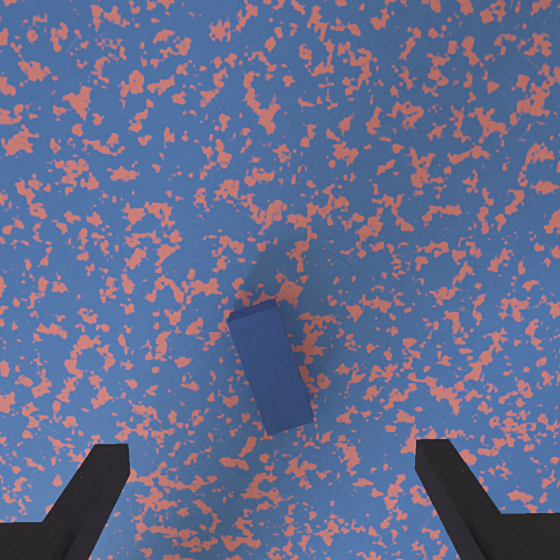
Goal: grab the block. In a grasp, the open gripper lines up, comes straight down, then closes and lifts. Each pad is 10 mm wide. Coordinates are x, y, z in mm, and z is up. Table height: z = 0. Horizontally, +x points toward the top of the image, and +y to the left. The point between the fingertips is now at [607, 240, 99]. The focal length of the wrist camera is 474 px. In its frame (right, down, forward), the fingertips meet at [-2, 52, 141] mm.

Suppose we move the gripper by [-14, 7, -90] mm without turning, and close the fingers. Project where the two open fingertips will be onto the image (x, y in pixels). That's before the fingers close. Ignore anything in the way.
[170, 380] and [343, 378]

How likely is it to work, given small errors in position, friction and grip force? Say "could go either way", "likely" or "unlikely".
likely
